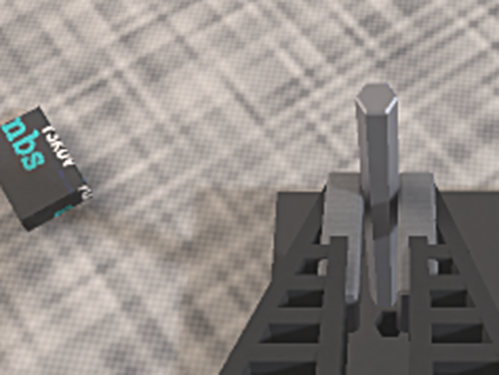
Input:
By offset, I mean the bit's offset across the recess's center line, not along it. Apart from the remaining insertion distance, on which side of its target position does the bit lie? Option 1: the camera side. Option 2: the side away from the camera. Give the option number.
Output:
2

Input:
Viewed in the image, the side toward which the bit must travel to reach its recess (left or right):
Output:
Right

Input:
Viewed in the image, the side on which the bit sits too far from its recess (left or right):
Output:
Left

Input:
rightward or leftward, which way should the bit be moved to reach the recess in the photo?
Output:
rightward
